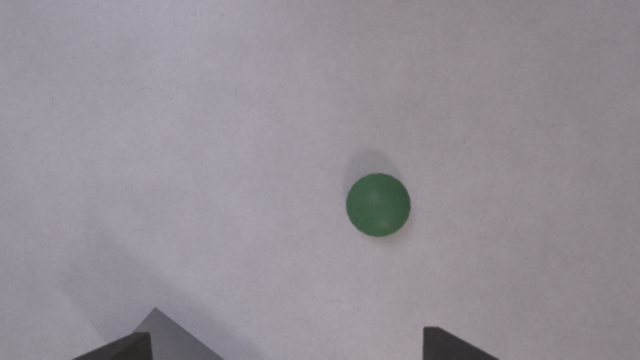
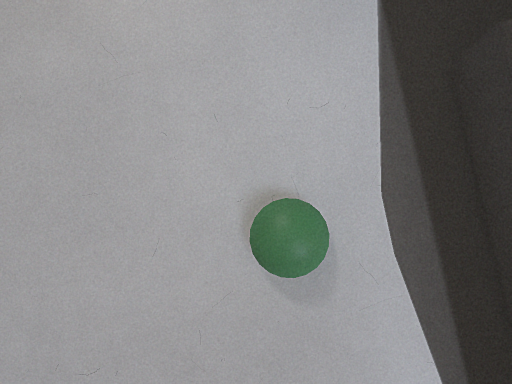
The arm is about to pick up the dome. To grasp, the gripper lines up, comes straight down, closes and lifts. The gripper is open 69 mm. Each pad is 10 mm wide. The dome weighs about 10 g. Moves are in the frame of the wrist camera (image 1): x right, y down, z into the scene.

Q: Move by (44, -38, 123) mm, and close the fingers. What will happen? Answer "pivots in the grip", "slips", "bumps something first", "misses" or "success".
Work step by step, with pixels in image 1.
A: Open fingertips: (321, 188) and (438, 186)
Their height above the table: 13 mm
Way in: clear.
The fingers overlap it by 5 mm from their tips.
They meet a corner or a slope.
That's too steep for friction to hold.
Answer: slips

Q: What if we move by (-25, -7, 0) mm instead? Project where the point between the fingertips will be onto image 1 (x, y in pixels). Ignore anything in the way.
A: (188, 317)
